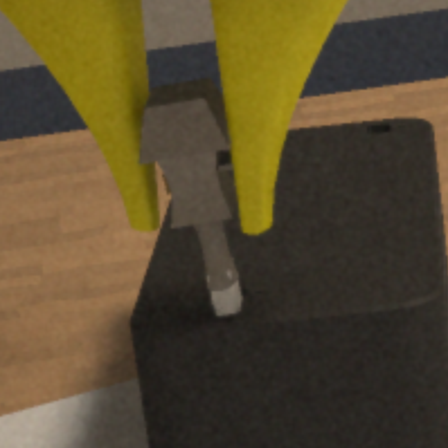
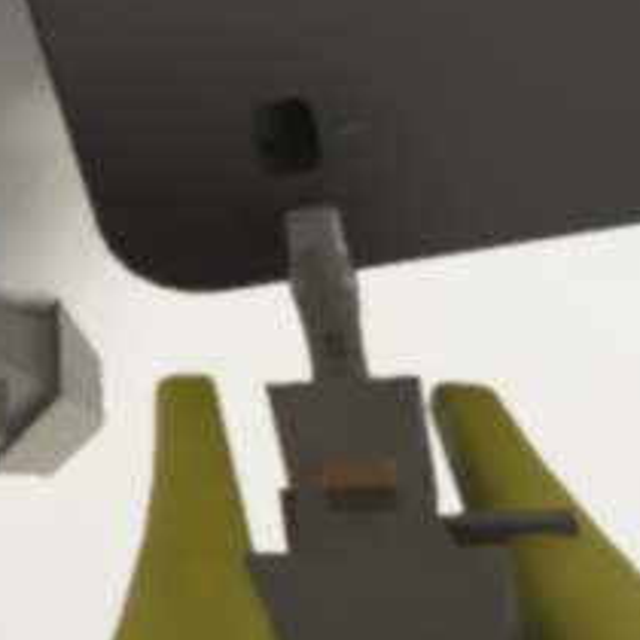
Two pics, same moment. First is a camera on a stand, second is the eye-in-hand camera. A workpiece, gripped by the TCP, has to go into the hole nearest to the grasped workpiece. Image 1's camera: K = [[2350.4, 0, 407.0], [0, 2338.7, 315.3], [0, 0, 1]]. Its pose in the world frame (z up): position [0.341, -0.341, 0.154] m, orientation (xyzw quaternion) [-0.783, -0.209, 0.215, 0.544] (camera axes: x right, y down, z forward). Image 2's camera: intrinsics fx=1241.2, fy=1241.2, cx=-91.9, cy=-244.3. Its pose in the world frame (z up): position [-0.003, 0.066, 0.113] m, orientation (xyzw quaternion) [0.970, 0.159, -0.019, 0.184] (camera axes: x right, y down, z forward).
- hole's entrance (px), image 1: [231, 294]
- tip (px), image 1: [229, 306]
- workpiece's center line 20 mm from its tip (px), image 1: [206, 214]
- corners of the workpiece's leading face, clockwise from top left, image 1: [218, 301], [242, 297], [239, 312], [215, 316]
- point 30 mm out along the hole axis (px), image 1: [211, 151]
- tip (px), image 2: [314, 235]
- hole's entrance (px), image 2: [286, 137]
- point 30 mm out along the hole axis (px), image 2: [365, 402]
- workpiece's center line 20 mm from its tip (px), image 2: [350, 427]
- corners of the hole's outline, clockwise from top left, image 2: [245, 106], [309, 94], [327, 168], [264, 179]
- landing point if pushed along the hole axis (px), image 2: [312, 228]
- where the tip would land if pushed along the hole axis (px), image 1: [229, 311]
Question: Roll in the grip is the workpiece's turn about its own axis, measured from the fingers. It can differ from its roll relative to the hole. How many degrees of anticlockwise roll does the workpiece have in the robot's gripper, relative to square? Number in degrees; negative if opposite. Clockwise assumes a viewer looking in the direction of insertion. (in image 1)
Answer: 15
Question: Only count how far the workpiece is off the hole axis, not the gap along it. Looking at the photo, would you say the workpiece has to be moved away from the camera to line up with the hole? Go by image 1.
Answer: Yes
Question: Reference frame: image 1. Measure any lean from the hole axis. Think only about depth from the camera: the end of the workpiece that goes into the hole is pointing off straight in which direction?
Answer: Away from the camera
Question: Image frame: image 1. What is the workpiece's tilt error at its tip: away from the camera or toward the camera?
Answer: The tip is off by 5° away from the camera.
